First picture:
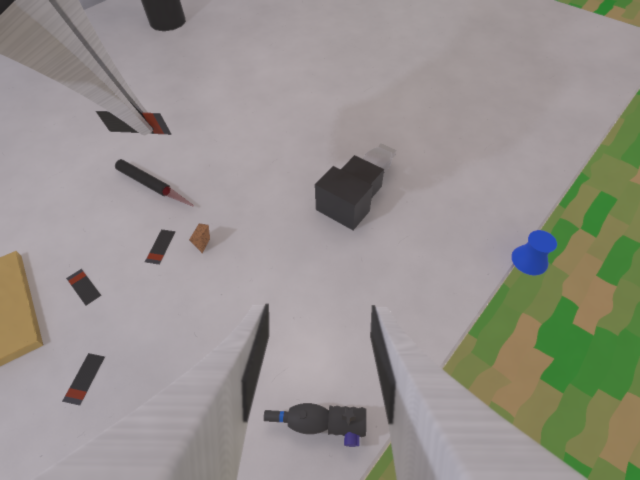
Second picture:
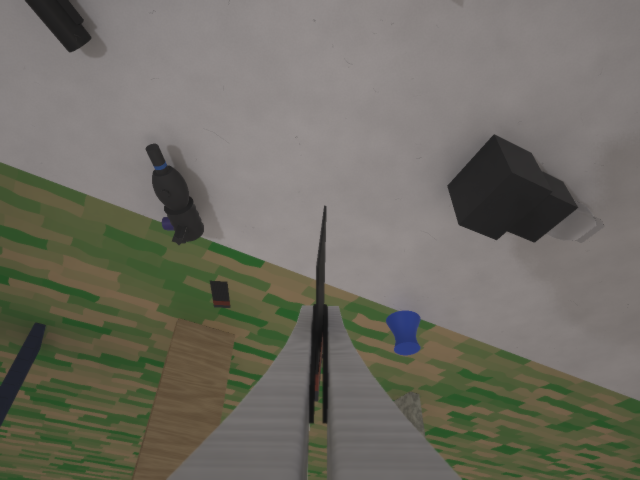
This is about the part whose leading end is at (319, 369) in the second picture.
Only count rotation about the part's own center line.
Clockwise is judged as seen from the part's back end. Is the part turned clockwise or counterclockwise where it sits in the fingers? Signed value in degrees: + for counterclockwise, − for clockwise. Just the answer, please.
-4
